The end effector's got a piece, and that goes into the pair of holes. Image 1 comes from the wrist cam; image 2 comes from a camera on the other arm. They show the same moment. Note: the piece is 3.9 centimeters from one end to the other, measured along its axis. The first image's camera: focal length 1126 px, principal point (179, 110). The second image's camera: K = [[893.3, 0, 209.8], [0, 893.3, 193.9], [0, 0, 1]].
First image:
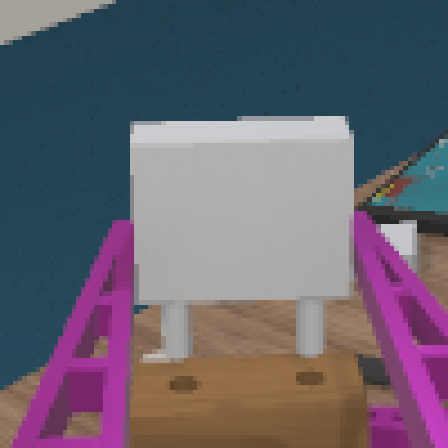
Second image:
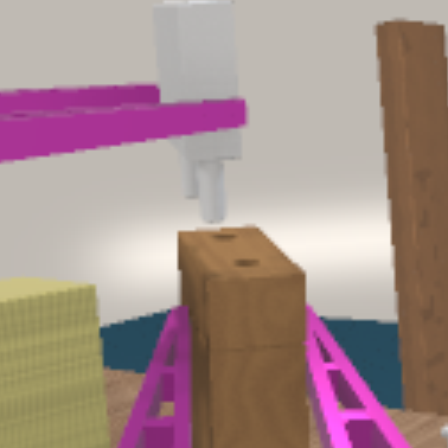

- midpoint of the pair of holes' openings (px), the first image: (246, 381)
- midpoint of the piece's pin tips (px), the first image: (243, 353)
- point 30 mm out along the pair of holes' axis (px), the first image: (238, 220)
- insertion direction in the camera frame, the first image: [0.06, 0.95, 0.29]
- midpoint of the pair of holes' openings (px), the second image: (234, 249)
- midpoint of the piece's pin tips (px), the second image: (203, 207)
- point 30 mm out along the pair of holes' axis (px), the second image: (229, 96)
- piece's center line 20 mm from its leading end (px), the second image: (196, 105)
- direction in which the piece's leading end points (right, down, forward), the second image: [0.07, 0.97, 0.22]
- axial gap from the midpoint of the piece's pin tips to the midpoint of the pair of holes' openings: 8.7 mm
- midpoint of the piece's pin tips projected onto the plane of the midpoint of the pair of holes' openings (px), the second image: (205, 251)
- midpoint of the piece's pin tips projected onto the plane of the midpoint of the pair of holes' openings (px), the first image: (245, 399)
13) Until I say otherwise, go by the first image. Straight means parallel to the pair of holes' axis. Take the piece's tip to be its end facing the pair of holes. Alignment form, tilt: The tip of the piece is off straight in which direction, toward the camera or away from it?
The tip is off straight by 2° away from the camera.
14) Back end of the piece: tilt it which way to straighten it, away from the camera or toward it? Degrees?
Away from the camera, 2°
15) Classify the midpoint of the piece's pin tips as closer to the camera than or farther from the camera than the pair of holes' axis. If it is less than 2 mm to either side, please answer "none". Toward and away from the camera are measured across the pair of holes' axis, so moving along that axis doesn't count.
closer
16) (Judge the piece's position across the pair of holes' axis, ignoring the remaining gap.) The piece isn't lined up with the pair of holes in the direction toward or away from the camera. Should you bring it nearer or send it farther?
Farther
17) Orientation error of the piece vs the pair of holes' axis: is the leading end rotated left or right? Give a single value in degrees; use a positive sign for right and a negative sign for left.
-2
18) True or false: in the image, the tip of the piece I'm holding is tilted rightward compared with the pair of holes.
False
